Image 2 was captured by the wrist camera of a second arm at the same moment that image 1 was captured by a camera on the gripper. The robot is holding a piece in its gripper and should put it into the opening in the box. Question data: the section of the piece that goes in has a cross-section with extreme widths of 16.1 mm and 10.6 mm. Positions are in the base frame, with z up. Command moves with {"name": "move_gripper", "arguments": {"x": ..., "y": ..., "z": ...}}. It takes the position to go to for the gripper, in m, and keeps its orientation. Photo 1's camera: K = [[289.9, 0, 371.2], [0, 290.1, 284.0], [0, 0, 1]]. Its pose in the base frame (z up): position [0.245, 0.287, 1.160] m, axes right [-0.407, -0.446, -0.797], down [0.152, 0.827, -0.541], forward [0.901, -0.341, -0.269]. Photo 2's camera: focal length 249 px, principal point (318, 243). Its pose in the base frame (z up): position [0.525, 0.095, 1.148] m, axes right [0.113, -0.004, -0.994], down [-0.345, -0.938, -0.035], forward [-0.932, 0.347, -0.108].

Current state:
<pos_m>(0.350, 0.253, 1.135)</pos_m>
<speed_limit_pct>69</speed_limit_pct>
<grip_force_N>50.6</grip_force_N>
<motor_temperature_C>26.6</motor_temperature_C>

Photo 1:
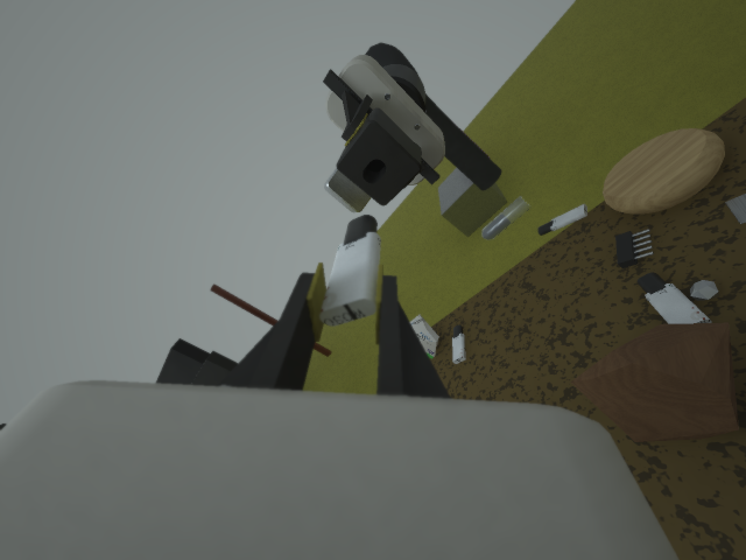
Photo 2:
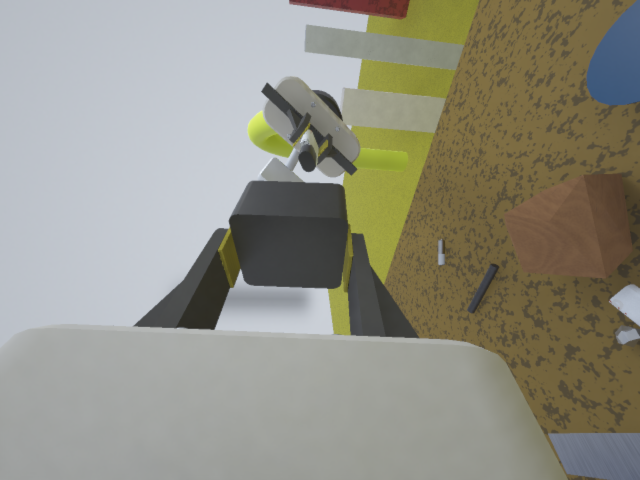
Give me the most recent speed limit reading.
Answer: 69%
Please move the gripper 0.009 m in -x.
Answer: {"name": "move_gripper", "arguments": {"x": 0.341, "y": 0.253, "z": 1.135}}
